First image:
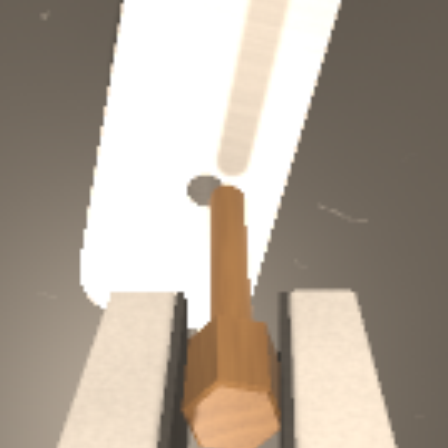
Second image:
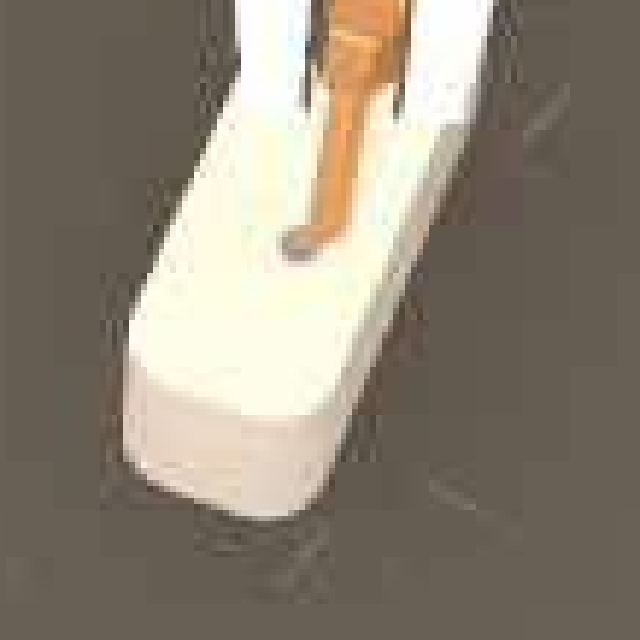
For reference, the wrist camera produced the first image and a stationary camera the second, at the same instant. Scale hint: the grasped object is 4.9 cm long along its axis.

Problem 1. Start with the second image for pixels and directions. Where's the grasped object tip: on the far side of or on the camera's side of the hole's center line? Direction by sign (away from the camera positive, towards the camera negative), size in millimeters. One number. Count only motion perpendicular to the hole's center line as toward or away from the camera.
0.7
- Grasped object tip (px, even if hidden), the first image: (227, 198)
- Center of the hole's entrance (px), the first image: (206, 190)
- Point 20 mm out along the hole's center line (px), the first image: (201, 263)
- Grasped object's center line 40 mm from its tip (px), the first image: (232, 365)
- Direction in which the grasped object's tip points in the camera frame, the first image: [-0.04, -0.58, 0.82]
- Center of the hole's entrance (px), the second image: (299, 245)
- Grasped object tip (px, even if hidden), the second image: (327, 228)
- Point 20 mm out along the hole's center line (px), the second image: (308, 161)
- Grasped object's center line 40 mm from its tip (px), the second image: (357, 52)
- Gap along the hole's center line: 3.6 mm
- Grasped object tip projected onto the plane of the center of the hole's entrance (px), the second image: (325, 243)
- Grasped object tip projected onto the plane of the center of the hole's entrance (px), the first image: (227, 186)

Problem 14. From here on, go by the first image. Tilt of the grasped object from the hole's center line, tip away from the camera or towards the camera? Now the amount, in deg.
Away, 1.3 deg

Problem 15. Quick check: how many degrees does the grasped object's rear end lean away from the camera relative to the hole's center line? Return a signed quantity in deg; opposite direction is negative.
-1.3
